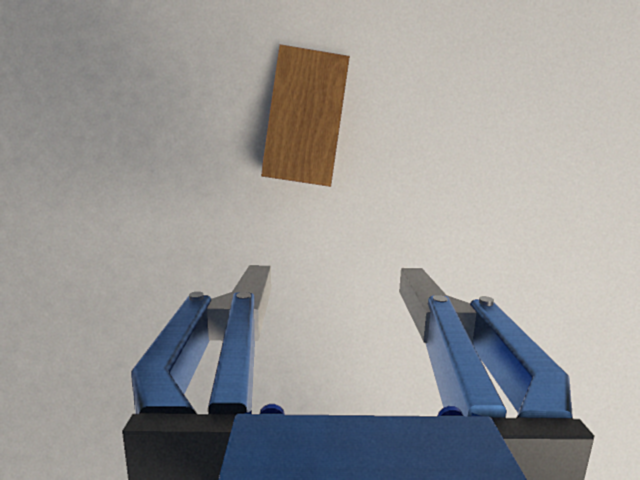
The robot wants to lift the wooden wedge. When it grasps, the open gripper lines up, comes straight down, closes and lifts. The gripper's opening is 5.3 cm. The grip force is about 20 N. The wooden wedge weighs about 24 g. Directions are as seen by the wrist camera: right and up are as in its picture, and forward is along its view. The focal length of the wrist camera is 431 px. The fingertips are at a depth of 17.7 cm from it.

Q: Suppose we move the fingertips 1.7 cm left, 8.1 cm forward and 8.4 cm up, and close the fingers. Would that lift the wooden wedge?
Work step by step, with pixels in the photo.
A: Open fingertips: [257, 126] and [346, 128]
Their height above the table: 0.6 cm
Way in: clear.
The fingers overlap it by 1.1 cm from their tips.
Width at the pads: 4.1 cm
Once gripped, the pads press on it about 5° from head-on.
Weight: about 24 g
Center of mass: [303, 132], 0.3 cm horizontally from the middle of where it's gripped
The pads can hold that.
Answer: Yes.

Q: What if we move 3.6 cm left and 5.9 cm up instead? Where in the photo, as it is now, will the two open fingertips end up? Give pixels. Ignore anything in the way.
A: [183, 134] and [312, 137]

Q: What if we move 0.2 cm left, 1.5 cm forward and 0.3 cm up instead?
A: [270, 268] and [389, 270]

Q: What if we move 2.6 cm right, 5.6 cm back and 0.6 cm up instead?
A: [342, 273] and [530, 276]

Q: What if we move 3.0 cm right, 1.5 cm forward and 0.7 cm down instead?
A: [342, 290] and [461, 291]

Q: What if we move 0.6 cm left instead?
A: [255, 278] and [384, 280]

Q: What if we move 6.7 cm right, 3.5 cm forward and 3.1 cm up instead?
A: [415, 208] and [522, 210]

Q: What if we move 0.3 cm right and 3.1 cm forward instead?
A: [284, 272] and [393, 274]

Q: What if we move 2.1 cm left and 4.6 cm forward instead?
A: [241, 270] and [343, 272]
